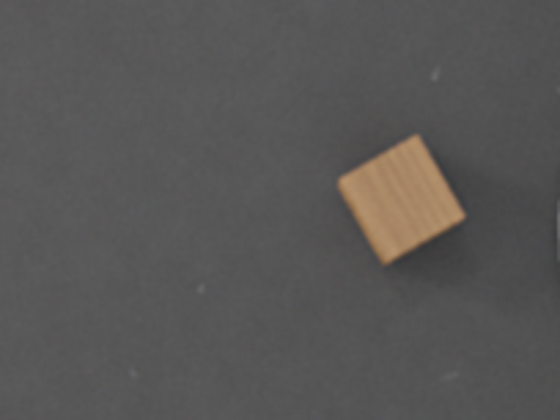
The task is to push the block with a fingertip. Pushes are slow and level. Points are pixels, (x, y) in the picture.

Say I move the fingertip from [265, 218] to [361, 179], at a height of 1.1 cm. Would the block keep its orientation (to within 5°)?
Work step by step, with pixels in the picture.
In the picture, it goes mostly right.
The center of mass is at [400, 201].
The push's line passes above the center of mass.
Pushing right, above the center of mass, turns it clockwise.
Answer: No
